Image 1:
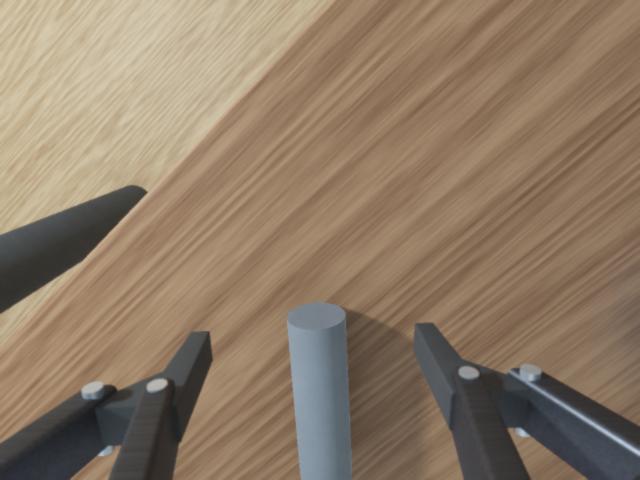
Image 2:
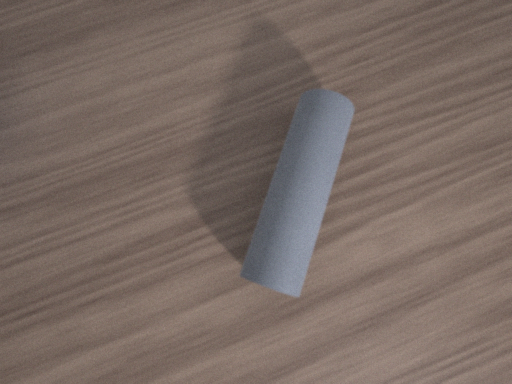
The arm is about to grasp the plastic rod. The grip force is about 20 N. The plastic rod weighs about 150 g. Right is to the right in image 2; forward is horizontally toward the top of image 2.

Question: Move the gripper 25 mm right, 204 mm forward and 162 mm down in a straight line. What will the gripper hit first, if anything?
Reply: The plastic rod
